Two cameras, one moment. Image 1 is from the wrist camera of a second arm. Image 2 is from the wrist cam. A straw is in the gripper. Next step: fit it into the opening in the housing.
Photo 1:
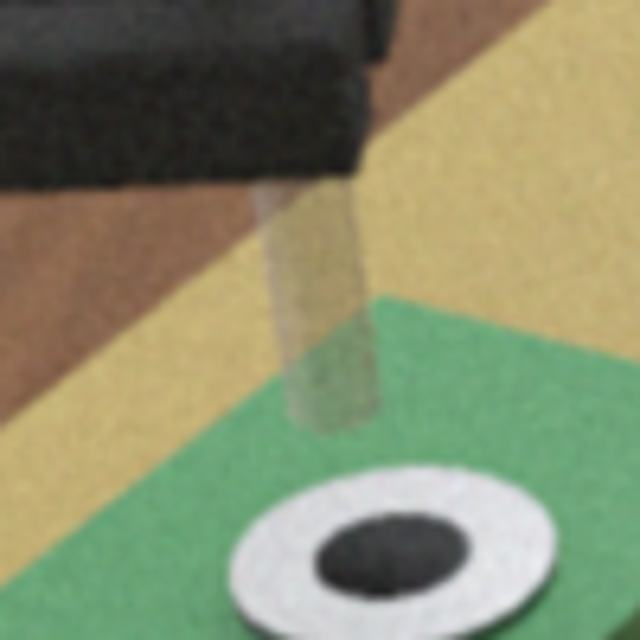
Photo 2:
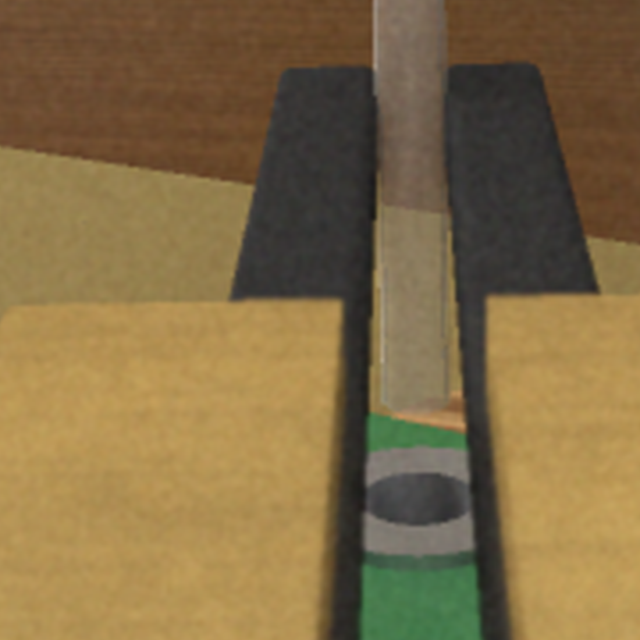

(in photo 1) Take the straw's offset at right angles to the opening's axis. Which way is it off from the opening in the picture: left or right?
Left
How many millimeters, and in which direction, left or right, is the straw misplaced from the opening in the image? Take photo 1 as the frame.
2 mm, left
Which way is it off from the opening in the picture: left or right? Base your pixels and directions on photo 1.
Left
